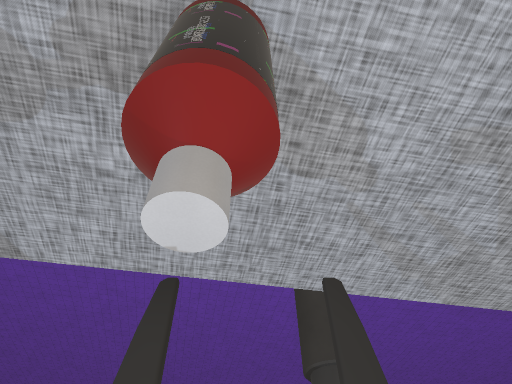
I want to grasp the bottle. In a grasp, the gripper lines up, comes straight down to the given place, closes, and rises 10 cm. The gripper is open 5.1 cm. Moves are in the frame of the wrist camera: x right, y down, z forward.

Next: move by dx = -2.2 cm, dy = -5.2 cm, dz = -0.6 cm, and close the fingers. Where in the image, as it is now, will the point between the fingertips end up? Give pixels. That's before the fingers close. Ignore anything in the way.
(186, 133)

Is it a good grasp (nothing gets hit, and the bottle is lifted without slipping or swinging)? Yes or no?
No
